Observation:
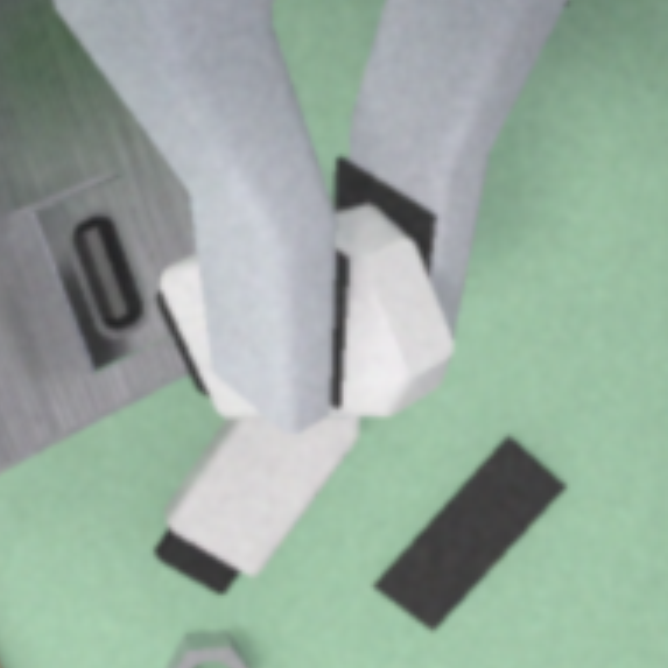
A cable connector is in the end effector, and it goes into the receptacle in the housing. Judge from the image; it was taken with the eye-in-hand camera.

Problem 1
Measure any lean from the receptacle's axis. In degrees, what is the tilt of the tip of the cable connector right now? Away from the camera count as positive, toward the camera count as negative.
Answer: +3°
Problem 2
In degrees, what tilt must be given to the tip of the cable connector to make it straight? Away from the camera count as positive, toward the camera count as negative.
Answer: -3°
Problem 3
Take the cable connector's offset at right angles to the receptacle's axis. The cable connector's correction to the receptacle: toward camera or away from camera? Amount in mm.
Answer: Toward camera, 6.5 mm.
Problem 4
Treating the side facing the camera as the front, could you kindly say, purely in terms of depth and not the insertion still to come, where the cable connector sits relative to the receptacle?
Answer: Behind it
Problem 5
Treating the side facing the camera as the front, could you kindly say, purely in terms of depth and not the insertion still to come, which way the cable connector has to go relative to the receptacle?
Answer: Toward the front
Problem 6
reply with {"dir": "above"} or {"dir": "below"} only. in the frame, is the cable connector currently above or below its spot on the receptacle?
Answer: {"dir": "below"}
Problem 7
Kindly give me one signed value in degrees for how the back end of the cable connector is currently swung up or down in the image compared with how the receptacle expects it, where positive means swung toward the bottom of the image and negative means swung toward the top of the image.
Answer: -7°
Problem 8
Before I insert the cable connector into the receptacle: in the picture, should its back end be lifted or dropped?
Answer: Dropped
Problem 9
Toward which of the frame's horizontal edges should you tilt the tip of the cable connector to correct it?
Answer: Toward the top edge
